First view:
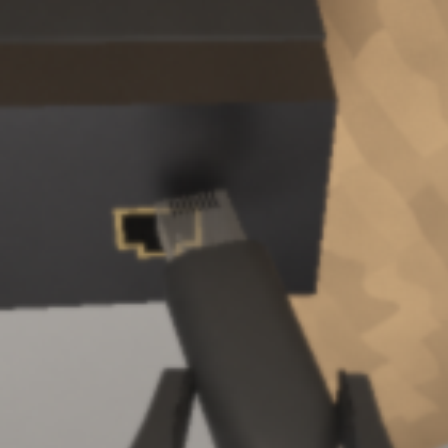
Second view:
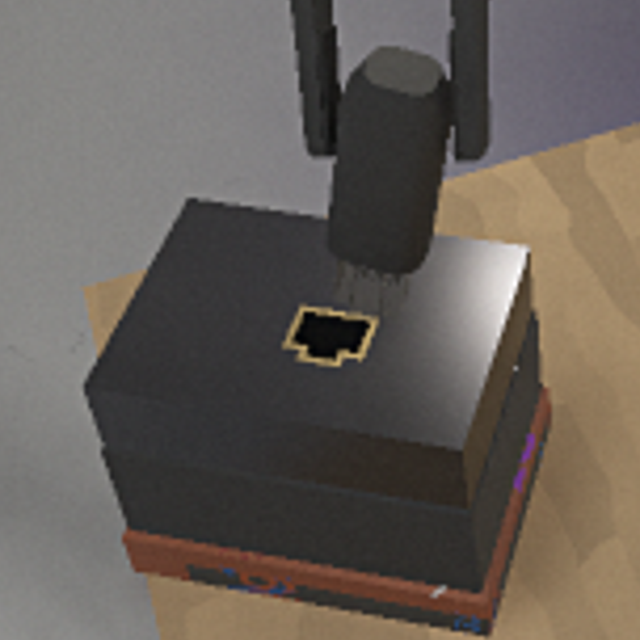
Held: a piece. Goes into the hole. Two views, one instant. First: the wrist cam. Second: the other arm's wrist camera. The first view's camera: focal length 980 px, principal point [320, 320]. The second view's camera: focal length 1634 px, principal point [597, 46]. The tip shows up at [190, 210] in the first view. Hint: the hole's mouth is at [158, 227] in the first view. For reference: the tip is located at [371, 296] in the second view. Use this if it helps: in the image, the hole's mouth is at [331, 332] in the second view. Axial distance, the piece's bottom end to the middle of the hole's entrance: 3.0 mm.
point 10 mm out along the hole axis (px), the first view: [160, 270]
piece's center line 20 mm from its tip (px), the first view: [224, 296]
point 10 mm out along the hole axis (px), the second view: [323, 293]
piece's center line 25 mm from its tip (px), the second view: [384, 200]
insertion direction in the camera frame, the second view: [0.02, 0.76, 0.64]
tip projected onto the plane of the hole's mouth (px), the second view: [373, 307]
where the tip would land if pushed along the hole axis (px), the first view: [189, 197]
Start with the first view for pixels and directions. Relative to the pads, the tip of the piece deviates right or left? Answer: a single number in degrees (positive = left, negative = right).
19
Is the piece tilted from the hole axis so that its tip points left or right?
left
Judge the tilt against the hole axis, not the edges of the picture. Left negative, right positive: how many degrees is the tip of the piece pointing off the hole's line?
-12°
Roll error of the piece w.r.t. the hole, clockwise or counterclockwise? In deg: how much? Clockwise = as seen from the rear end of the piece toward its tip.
1° counterclockwise
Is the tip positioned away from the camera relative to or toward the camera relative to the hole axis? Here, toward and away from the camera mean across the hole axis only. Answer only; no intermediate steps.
toward
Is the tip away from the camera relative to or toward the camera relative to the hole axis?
toward
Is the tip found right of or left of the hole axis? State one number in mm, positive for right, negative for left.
5.5
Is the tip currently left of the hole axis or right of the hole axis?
right
